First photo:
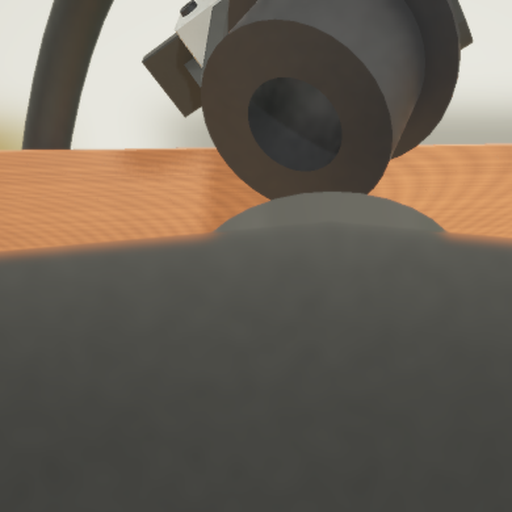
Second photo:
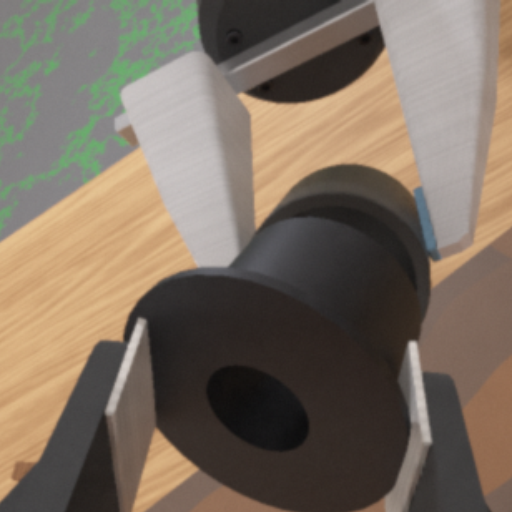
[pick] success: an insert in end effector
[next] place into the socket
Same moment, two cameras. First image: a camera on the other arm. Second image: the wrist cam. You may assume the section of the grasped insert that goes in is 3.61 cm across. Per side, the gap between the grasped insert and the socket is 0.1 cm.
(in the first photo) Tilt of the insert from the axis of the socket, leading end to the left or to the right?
Left
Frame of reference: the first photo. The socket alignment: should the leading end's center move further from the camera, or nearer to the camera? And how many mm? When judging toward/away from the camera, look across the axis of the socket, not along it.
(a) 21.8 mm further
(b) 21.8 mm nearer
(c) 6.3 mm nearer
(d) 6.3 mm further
d
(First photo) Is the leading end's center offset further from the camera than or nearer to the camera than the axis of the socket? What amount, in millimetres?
6.3 mm nearer
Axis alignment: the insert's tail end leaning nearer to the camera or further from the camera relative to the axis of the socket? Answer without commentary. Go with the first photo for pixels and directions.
Further
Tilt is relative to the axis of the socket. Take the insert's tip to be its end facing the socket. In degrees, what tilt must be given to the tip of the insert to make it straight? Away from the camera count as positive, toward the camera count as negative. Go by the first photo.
+7.8°
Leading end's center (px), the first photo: [294, 127]
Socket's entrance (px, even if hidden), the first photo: [327, 291]
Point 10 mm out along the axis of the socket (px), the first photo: [325, 244]
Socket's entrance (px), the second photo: [333, 289]
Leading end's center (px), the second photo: [325, 308]
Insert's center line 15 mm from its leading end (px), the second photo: [292, 357]
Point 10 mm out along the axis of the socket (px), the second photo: [328, 304]
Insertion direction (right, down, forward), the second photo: [0.16, -0.48, 0.86]
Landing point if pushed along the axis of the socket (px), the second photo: [343, 257]
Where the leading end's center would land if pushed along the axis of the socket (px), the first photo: [295, 267]
